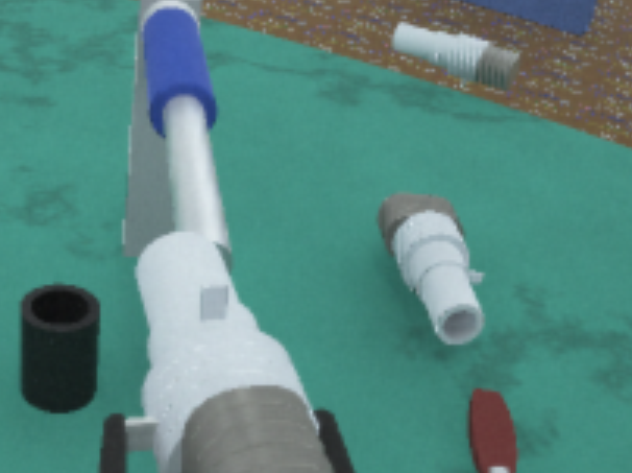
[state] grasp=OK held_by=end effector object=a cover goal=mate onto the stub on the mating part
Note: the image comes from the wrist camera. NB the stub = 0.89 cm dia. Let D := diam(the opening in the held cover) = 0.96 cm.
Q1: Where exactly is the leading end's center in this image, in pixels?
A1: (178, 267)

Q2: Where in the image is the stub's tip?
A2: (206, 264)

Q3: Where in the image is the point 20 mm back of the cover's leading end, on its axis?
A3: (204, 345)

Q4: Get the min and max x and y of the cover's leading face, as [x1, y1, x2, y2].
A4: [136, 230, 221, 303]

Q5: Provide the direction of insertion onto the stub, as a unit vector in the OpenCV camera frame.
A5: [-0.02, -0.54, 0.84]

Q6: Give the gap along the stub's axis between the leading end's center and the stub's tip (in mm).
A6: 4

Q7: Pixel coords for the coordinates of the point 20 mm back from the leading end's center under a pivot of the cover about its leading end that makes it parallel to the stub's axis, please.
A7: (187, 346)

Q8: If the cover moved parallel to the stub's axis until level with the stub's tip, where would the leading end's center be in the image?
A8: (177, 253)

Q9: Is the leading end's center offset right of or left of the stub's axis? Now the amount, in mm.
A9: 4 mm left

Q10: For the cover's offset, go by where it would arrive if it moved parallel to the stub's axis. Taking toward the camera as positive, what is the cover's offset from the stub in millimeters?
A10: 3 mm

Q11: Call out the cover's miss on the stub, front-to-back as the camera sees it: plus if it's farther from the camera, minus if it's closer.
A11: -3 mm
